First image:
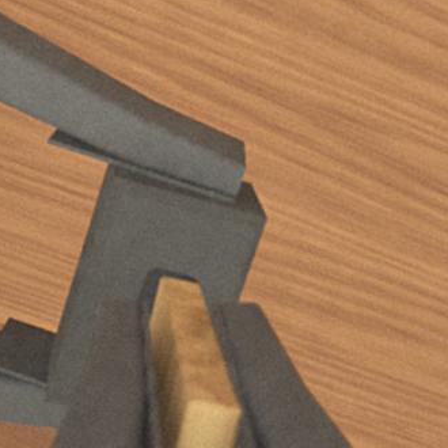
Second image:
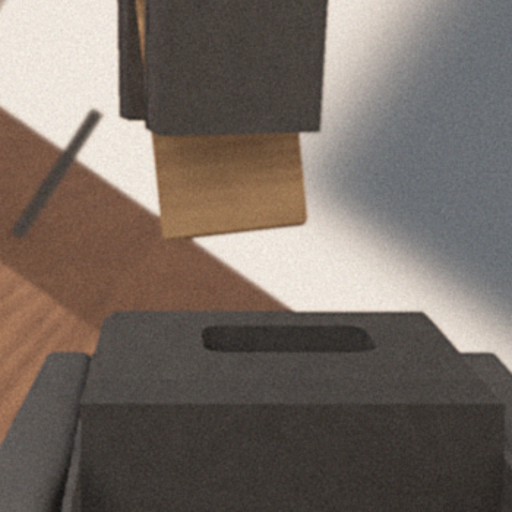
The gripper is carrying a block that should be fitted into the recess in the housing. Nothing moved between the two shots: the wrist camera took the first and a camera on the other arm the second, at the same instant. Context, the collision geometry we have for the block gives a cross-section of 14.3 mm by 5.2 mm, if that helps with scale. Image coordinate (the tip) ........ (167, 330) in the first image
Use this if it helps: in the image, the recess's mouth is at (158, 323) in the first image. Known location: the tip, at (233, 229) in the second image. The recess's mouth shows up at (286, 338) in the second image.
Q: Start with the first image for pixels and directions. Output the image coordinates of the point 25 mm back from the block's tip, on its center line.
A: (188, 433)

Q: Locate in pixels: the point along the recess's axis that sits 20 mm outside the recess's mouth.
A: (167, 407)

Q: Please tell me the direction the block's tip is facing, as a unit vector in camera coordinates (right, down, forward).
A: [-0.04, -0.11, 0.99]

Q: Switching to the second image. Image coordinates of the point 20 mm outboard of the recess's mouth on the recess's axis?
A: (288, 142)

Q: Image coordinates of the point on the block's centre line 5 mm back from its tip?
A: (228, 179)

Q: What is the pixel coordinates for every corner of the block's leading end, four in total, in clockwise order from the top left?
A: (166, 232), (295, 217), (303, 226), (168, 241)

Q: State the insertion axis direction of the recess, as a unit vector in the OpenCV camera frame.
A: [0.00, 1.00, 0.07]

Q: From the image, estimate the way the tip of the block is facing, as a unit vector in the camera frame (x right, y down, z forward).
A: [0.11, 0.99, 0.09]

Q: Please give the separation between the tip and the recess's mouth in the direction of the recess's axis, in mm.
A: 11 mm

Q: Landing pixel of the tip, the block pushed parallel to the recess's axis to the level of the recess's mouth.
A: (233, 342)

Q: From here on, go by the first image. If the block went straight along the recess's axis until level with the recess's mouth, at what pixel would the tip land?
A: (162, 288)

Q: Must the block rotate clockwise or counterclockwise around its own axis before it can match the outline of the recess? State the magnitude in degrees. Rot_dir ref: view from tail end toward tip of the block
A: clockwise, 2.8 degrees

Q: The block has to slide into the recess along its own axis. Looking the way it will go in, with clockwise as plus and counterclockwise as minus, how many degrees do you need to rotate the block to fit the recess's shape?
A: +2.8°

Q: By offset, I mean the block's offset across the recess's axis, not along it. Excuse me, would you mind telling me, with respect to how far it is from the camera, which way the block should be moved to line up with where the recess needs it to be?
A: Farther from the camera

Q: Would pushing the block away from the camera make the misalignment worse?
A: No

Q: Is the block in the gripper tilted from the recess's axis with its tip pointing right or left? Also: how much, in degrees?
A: left, 1.7 degrees

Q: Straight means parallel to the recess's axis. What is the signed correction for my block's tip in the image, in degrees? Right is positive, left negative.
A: 1.7°

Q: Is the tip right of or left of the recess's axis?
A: right

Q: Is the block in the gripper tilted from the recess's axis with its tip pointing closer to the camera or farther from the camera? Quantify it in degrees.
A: farther, 5.9 degrees

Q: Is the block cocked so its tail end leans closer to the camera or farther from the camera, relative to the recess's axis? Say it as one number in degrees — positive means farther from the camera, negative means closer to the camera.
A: -5.9

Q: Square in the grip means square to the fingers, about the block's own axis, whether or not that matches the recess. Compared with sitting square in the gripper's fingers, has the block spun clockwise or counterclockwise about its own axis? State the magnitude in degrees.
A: clockwise, 12.0 degrees

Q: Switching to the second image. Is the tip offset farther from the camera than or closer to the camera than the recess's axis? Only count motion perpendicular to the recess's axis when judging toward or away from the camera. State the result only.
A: closer

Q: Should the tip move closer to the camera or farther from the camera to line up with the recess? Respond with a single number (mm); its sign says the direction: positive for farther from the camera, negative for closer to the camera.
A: 2
